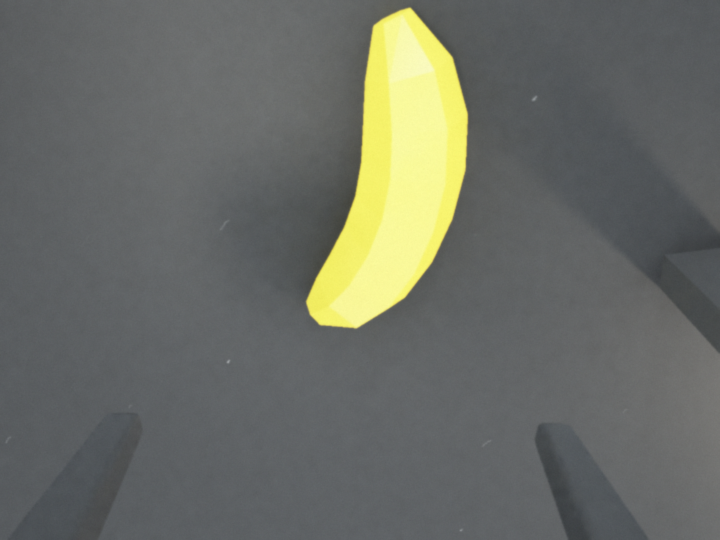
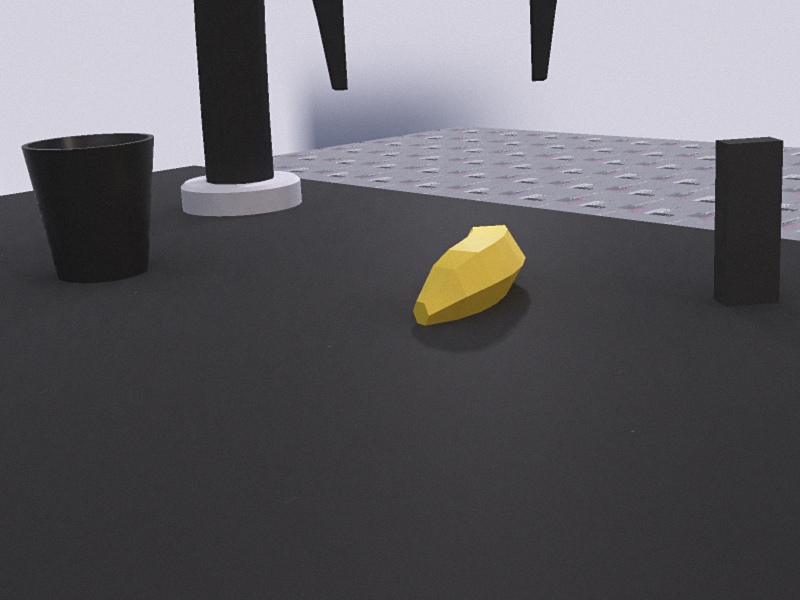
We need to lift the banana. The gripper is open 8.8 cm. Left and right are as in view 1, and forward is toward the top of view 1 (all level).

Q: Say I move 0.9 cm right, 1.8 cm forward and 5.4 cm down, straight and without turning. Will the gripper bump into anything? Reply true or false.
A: false
